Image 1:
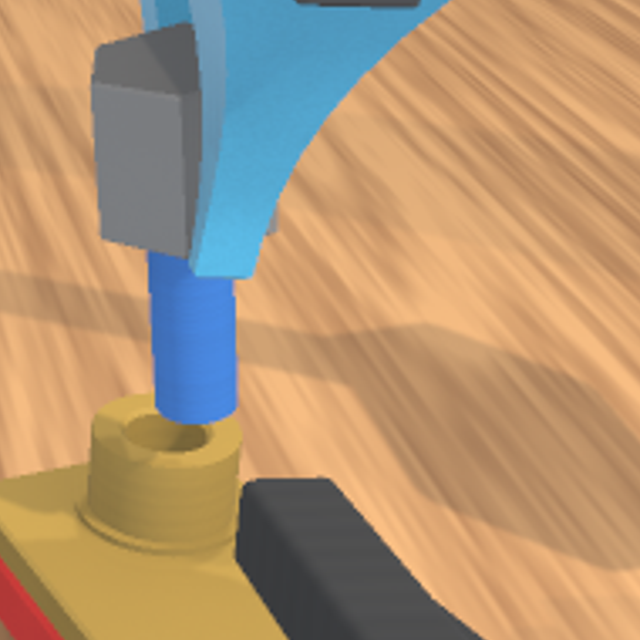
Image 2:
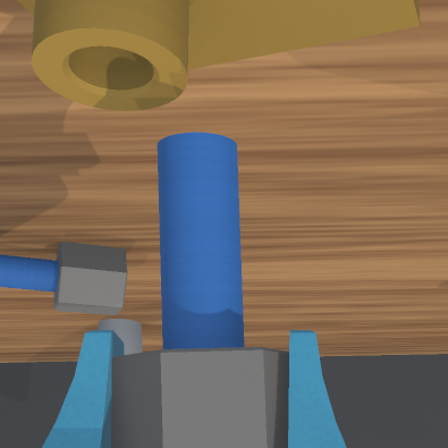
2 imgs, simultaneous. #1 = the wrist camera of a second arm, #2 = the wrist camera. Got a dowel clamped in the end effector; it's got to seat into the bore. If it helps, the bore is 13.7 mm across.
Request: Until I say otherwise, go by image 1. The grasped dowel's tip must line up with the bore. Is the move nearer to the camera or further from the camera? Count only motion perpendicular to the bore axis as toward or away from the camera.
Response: further
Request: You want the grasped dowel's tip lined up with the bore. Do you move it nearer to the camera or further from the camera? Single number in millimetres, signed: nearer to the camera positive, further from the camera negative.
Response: -14
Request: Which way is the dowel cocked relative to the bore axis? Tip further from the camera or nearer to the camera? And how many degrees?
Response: 3° further
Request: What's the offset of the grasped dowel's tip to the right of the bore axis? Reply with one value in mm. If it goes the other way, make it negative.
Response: 4
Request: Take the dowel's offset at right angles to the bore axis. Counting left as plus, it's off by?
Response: -4 mm
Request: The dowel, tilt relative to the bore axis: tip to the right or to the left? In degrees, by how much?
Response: 6° right
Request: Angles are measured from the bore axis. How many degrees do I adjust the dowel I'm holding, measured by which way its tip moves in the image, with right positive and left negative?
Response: -6°
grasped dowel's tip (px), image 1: (196, 402)
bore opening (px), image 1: (166, 429)
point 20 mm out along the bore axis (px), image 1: (175, 325)
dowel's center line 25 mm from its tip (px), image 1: (190, 266)
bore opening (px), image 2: (111, 73)
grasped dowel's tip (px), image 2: (197, 146)
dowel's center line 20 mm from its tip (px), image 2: (201, 268)
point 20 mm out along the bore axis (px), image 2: (106, 186)
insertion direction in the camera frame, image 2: [-0.02, -0.98, 0.21]
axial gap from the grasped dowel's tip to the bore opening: 14 mm
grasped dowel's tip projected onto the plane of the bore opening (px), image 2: (198, 70)
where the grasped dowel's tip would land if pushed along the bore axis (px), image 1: (189, 474)
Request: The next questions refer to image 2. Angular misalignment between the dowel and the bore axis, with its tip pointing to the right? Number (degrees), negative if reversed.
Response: -3
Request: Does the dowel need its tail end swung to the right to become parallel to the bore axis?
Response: no
